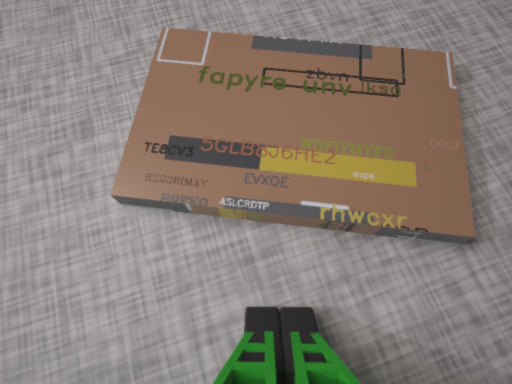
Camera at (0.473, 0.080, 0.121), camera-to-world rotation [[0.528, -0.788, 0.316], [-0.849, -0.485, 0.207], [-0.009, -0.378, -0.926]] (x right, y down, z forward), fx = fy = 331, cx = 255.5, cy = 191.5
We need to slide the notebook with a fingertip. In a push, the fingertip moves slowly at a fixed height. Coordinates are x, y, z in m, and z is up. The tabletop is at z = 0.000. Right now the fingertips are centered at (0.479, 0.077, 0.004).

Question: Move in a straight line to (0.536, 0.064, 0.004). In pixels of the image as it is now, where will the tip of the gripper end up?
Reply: (383, 197)

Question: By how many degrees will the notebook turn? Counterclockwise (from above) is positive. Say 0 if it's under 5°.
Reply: 14
